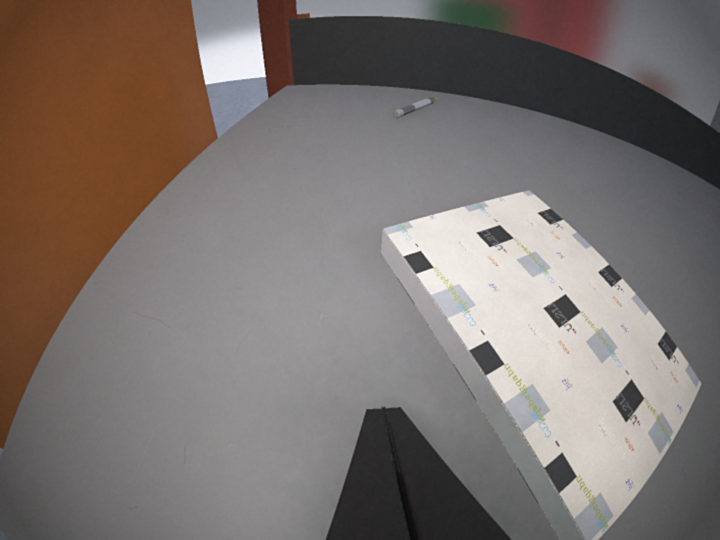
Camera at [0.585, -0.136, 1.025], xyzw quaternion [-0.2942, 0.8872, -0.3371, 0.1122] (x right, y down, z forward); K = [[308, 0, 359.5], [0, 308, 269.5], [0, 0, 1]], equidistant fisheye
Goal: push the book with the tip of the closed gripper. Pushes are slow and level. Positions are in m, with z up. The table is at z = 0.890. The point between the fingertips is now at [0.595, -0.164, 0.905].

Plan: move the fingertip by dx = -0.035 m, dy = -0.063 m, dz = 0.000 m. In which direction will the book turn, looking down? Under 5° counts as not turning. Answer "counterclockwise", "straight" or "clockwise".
straight
